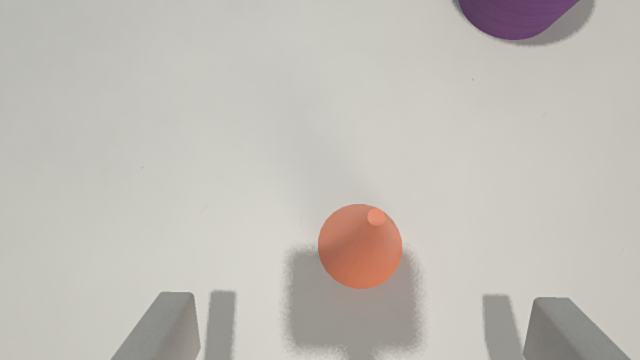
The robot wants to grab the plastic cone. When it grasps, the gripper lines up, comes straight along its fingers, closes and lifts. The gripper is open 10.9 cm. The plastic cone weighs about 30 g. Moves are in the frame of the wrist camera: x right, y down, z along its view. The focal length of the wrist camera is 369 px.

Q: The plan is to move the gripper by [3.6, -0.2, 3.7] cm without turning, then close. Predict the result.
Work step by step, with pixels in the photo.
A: Open fingertips: [308, 284] and [563, 287]
Their height above the table: 1.1 cm
Way in: clear.
The fingers overlap it by 0.8 cm from their tips.
They only catch its edge, so the first finger pushes it aside.
Answer: A finger catches its edge, and pushes it aside.
